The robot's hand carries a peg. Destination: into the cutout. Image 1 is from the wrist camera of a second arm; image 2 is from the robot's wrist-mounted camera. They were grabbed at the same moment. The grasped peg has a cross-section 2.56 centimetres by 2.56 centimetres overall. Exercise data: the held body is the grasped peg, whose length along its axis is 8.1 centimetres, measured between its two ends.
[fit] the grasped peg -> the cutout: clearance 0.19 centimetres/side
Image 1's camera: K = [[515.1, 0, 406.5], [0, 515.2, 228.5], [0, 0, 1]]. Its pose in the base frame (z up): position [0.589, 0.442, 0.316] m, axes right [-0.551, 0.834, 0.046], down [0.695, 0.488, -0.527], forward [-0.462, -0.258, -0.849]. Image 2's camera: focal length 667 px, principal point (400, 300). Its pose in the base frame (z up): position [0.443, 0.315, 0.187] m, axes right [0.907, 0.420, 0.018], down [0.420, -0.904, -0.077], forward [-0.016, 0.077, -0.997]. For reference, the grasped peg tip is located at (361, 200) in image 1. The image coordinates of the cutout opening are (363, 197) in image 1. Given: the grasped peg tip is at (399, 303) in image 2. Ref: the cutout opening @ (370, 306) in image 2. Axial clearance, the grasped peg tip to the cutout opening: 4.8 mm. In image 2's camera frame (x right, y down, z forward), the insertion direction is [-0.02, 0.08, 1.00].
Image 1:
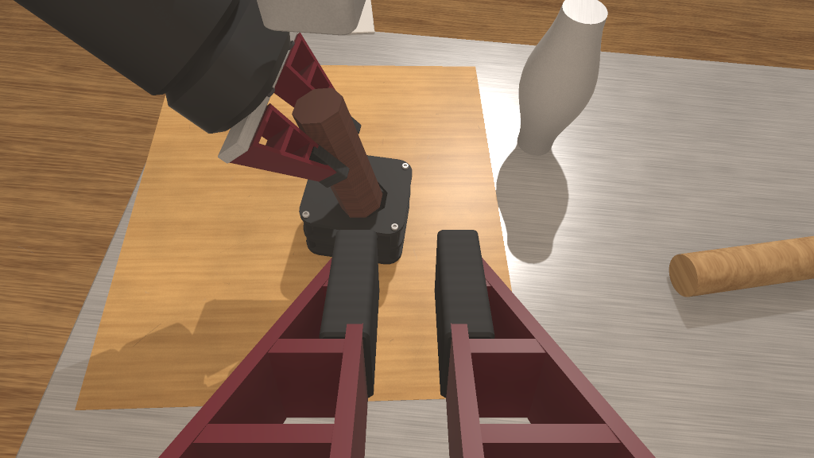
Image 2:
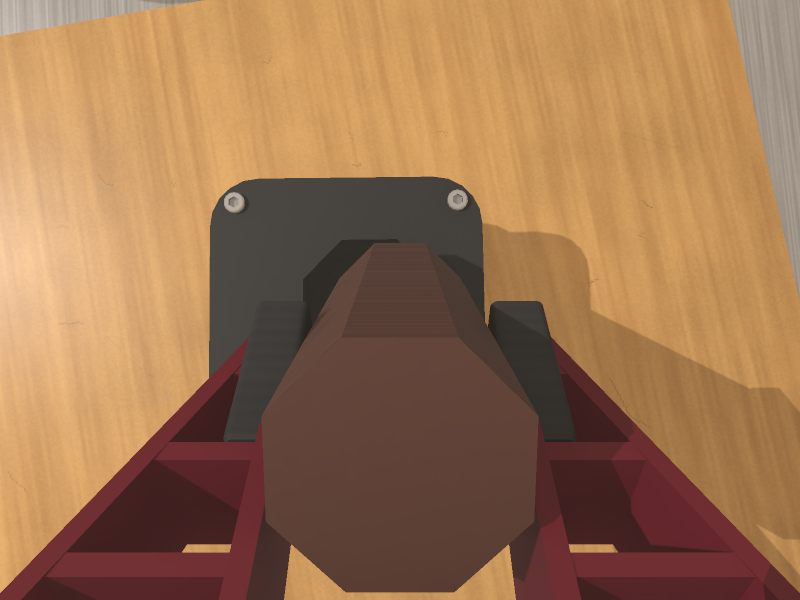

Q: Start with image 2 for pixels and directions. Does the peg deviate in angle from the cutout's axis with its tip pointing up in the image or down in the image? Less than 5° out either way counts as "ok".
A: up

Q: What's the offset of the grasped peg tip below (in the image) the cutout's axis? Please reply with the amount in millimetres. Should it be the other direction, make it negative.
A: 0

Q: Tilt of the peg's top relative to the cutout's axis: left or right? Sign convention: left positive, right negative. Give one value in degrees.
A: 1
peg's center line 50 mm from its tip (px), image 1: (336, 146)
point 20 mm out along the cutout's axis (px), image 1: (362, 178)
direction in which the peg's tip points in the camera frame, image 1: [0.21, 0.56, 0.80]
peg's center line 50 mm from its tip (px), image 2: (399, 373)
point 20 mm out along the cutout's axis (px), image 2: (367, 298)
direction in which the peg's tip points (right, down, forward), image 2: [0.00, -0.19, 0.98]
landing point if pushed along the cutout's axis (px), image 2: (399, 304)
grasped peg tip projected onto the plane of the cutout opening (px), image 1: (362, 205)

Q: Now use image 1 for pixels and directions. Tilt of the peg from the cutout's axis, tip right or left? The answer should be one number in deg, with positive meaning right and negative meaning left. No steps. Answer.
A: 15

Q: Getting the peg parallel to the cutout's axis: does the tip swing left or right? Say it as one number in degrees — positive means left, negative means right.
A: 15
